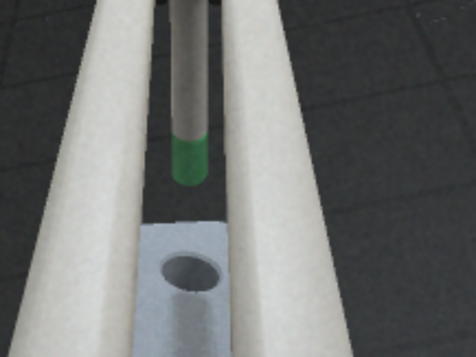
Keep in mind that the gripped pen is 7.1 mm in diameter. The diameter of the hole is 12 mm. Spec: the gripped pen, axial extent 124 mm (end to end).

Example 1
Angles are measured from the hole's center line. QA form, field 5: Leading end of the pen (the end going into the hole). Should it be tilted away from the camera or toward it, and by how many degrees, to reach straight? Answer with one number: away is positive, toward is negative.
-16°

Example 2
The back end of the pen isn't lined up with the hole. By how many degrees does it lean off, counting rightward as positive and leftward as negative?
-7°

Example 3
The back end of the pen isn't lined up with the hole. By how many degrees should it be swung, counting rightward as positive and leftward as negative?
+7°
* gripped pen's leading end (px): (189, 176)
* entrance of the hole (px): (190, 270)
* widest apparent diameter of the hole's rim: 58 px
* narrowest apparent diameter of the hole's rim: 35 px
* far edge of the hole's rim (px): (193, 253)
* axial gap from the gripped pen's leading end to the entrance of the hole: 20.3 mm
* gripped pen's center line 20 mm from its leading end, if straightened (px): (203, 83)
